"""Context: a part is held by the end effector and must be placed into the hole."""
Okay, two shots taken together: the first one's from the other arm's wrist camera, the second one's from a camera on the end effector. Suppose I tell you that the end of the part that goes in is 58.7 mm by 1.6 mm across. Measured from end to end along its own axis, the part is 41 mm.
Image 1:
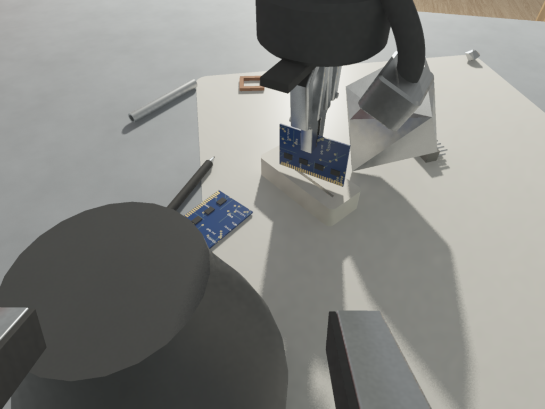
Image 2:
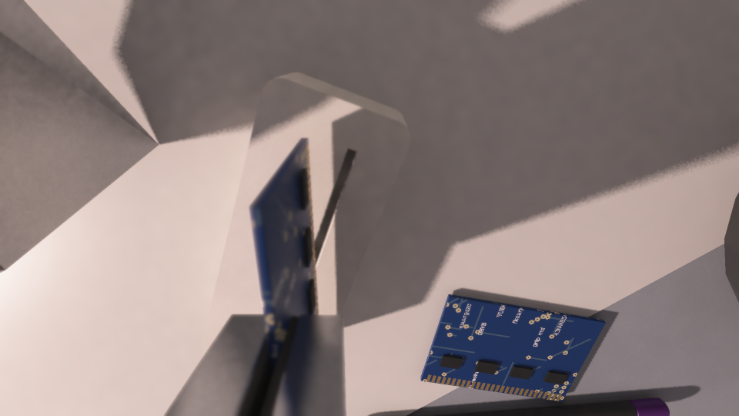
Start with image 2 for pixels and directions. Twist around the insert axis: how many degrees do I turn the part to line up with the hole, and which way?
20°, clockwise
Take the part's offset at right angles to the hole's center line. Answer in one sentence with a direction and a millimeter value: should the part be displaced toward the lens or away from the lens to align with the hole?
It should be displaced 2 mm away from the lens.
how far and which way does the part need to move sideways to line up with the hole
2 mm right
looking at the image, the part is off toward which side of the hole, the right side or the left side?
the left side
